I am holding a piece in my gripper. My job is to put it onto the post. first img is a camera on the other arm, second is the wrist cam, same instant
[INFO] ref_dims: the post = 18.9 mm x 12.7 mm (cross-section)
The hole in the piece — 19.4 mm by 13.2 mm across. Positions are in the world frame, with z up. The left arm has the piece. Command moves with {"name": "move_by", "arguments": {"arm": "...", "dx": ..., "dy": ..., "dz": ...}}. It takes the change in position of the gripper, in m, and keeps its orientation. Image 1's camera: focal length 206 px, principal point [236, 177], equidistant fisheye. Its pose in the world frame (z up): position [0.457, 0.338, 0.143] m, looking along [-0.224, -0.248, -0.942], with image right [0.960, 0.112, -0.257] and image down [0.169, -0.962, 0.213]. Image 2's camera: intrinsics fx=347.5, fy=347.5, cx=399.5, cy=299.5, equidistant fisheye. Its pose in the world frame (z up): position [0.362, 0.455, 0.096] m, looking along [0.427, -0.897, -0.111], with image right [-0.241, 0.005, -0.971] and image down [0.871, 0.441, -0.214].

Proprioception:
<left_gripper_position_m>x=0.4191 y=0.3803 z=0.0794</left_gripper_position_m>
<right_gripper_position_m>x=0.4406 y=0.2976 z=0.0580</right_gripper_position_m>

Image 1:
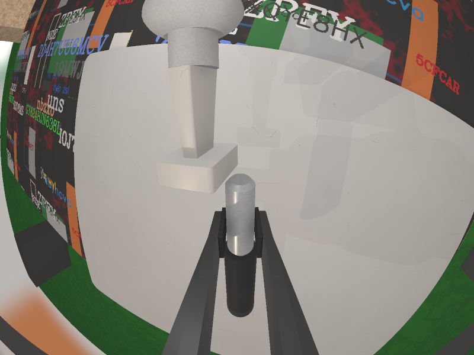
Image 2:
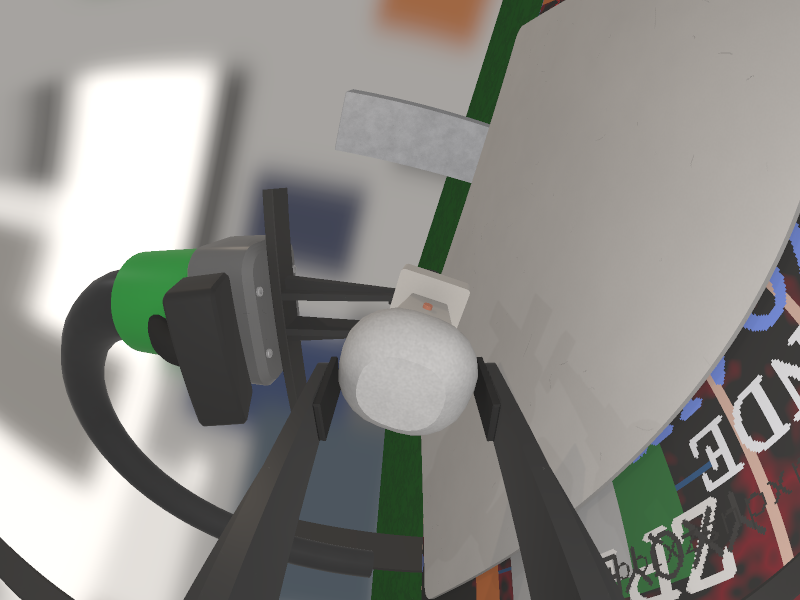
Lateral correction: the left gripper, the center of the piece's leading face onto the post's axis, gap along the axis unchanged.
{"name": "move_by", "arguments": {"arm": "left", "dx": 0.0158, "dy": 0.0019, "dz": -0.0030}}
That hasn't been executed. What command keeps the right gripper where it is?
{"name": "move_by", "arguments": {"arm": "right", "dx": 0.0000, "dy": 0.0000, "dz": 0.0000}}
